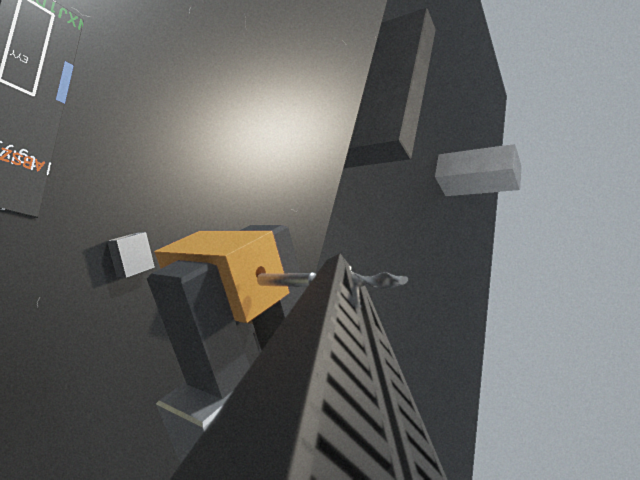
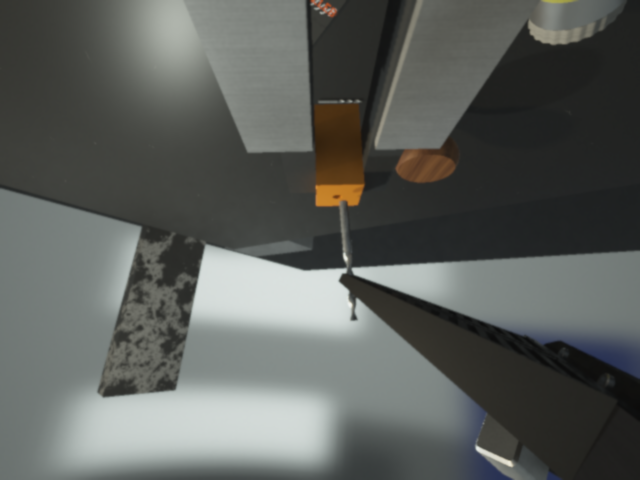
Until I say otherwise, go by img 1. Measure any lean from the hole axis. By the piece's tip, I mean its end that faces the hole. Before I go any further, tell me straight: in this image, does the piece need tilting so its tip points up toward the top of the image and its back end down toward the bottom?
Yes
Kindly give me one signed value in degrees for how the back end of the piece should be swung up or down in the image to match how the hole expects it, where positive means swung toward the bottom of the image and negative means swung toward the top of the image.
+4°
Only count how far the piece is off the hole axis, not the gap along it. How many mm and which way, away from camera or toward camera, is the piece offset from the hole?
2 mm toward the camera.
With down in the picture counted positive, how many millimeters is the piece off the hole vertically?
2 mm
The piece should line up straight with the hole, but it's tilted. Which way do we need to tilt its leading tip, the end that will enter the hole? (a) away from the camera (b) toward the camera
b
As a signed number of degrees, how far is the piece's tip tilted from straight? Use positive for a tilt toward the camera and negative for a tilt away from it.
-5°
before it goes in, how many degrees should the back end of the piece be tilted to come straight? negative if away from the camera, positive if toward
-5°
